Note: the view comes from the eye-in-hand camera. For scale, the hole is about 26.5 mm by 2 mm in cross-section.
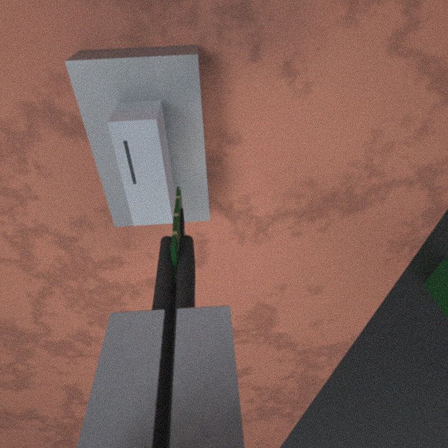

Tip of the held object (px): [181, 211]
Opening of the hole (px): [130, 163]
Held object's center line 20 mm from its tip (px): [179, 239]
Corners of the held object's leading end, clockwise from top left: [176, 186], [180, 186], [185, 234], [182, 234]
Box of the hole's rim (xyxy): [123, 140, 136, 184]
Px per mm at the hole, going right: 1.9
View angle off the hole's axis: 29.4°
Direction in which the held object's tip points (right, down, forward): [-0.07, -0.58, 0.81]
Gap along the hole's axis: 44.6 mm
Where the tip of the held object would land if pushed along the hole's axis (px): [184, 165]
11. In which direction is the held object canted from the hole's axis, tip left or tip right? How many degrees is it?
0.8° right
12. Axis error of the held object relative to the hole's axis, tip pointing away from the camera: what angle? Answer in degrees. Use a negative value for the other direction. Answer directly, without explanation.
2.0
